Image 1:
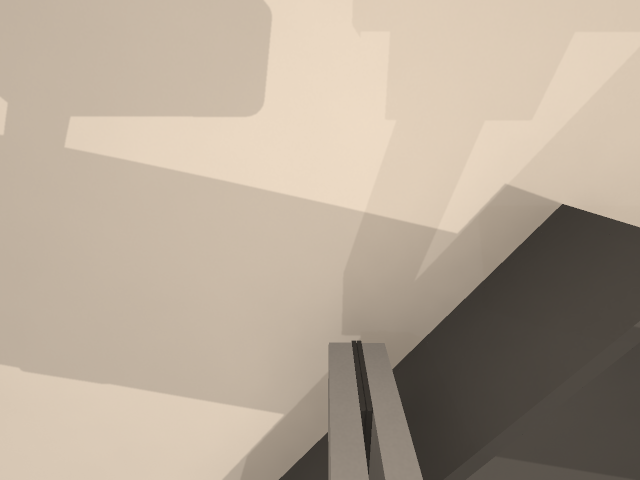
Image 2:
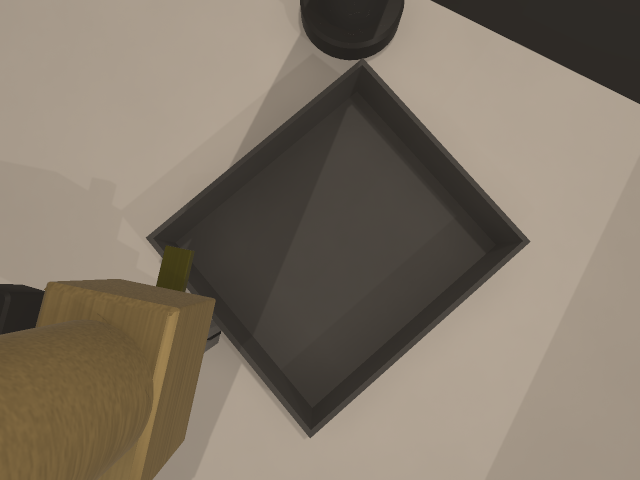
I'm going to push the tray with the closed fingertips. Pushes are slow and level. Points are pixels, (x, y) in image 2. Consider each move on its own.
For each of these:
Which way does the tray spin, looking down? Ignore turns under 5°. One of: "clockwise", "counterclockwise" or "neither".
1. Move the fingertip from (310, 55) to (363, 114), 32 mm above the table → clockwise
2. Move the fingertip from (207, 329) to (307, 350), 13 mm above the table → counterclockwise
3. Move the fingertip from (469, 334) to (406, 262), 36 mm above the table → counterclockwise
